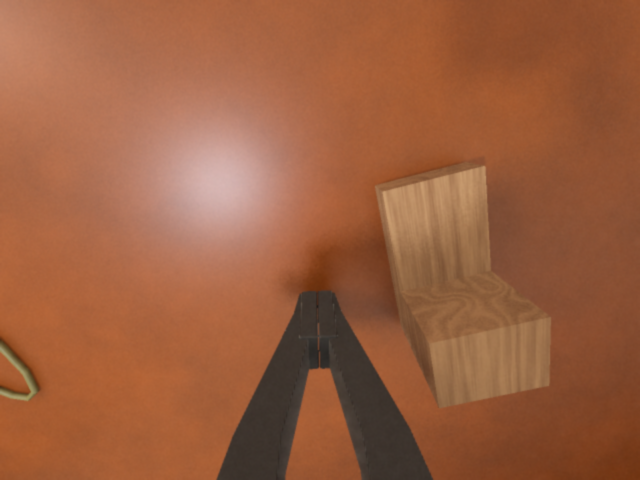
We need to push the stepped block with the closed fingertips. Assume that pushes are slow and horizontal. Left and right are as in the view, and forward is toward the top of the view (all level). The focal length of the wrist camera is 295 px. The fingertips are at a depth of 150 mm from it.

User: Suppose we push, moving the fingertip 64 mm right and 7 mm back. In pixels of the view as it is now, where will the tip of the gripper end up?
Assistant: (440, 315)

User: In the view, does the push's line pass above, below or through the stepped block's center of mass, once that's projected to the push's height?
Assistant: Below it

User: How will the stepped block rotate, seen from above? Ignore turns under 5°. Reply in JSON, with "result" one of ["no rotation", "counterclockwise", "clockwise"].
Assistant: {"result": "counterclockwise"}
